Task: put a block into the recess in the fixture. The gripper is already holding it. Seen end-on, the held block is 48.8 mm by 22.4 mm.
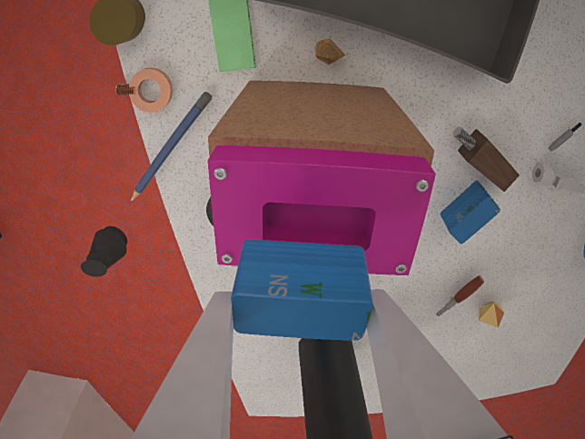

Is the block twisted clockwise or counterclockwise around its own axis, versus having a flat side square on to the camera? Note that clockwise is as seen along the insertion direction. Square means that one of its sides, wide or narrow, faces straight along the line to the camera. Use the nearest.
clockwise
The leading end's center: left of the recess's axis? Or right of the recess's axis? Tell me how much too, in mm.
6.5 mm left
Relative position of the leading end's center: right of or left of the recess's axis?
left
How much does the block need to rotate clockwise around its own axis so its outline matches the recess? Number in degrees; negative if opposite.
-1
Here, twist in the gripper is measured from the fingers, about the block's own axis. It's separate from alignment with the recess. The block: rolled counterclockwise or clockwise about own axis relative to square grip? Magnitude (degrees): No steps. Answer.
0°
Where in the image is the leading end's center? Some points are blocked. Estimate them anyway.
(302, 263)
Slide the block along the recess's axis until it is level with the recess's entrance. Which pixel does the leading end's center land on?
(303, 235)
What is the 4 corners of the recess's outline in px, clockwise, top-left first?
(262, 201), (377, 208), (368, 251), (262, 245)
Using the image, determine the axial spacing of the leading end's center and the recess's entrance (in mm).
19.6
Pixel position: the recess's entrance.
(318, 227)
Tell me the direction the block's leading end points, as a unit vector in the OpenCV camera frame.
[0.09, -0.59, 0.80]
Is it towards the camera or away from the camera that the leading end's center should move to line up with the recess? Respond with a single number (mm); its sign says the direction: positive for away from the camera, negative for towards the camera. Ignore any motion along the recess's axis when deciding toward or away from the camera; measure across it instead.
-4.4
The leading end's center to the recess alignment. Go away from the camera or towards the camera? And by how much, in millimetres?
4.4 mm towards
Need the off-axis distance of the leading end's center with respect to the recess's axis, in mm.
7.9
